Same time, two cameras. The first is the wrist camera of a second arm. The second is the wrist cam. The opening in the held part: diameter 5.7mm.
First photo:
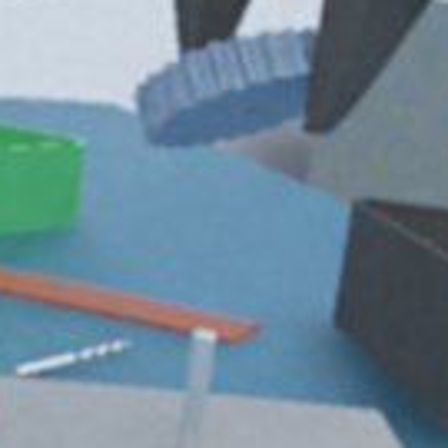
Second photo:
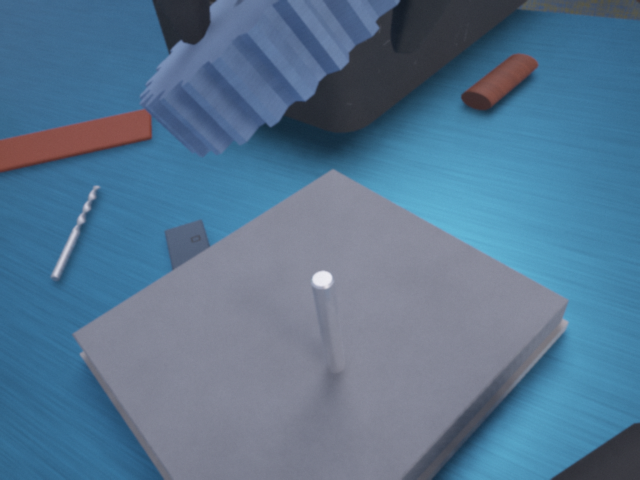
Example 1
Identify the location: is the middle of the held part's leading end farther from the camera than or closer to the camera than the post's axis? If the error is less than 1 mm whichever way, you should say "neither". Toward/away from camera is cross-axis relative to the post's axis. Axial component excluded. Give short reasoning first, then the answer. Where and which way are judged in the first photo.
The first photo: leading end at (247, 112), post at (205, 333)
The second photo: leading end at (291, 50), post at (322, 278)
Let g be the gap along the axis, d the offset away from the first photo's camera, and s the offset to the right in the first photo
s ≈ 2.2 mm
In the first photo it looks 50.9 mm out along the axis: 0.97 g + 0.25 d = 50.9
In the second photo it looks 0.7 mm across the axis (right is positive): -0.48 d + 0.88 s = 0.7
Solving: g = 51.8 mm, d = 2.6 mm
So: Farther

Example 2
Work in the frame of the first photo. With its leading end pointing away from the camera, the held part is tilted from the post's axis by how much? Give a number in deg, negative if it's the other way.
-21

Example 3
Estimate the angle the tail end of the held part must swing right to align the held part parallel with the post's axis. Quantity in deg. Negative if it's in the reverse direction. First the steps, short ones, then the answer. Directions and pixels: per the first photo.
Leading end at (247, 112)
10 mm back along its center line: (235, 71)
If it were straight, that would be at (254, 68)
The difference has a component of 18.4 px left
At about 4.5 px/mm, that's 18.4 / 4.5 = 4.1 mm
Its tail end leans asin(4.1 / 10) = 24° that way, so its leading end points right
So: +24
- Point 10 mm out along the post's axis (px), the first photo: (210, 291)
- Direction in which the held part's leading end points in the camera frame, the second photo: [0.61, 0.60, 0.51]
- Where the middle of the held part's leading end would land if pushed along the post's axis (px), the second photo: (323, 267)
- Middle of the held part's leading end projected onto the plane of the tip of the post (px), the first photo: (214, 331)
